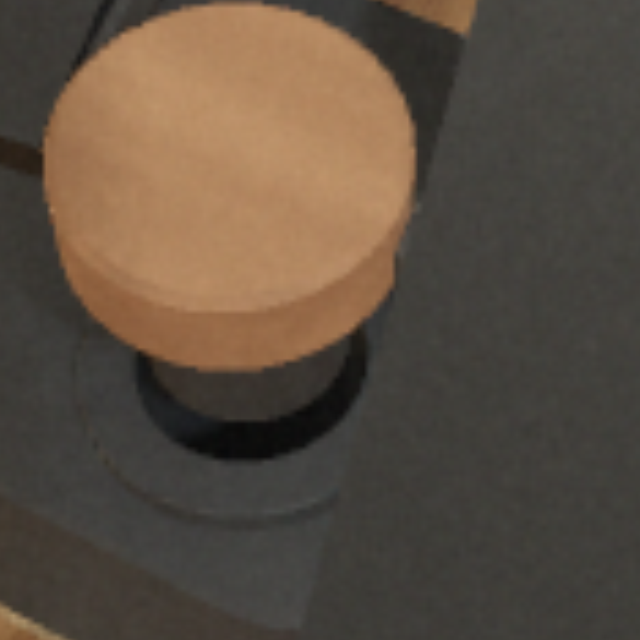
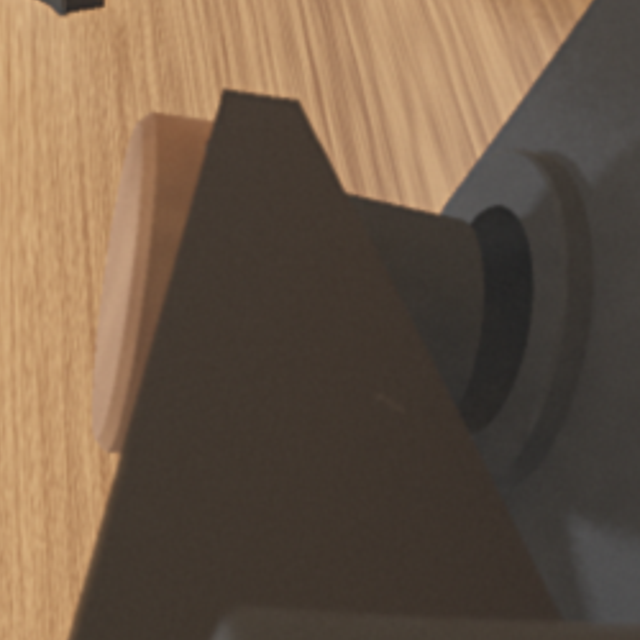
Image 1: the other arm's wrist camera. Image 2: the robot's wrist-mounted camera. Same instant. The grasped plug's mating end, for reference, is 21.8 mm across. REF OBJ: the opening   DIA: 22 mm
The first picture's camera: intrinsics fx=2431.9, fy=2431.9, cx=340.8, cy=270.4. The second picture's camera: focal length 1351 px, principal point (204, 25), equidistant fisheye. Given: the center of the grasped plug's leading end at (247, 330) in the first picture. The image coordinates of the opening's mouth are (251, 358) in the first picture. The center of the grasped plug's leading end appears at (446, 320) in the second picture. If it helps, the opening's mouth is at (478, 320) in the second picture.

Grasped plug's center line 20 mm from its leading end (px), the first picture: (235, 215)
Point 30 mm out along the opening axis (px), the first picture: (207, 171)
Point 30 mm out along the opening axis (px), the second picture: (168, 268)
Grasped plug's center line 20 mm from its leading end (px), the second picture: (234, 295)
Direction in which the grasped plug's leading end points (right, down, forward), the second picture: [0.98, 0.15, 0.12]
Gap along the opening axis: 3.6 mm
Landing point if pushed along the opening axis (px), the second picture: (481, 325)
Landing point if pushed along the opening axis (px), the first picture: (252, 350)
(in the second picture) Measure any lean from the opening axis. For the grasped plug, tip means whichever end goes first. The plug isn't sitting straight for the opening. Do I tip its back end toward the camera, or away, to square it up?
Toward
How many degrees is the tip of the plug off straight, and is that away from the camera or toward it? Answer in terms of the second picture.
4°, toward the camera
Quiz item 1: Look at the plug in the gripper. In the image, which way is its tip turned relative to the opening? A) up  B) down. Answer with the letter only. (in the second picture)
A
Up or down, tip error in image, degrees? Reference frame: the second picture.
Up 3°
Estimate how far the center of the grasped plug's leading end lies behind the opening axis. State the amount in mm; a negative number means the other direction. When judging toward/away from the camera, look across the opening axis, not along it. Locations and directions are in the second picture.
-0.7
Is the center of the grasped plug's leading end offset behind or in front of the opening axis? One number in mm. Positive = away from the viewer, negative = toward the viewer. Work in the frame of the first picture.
0.8
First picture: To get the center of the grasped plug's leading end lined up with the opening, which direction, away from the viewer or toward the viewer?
Toward
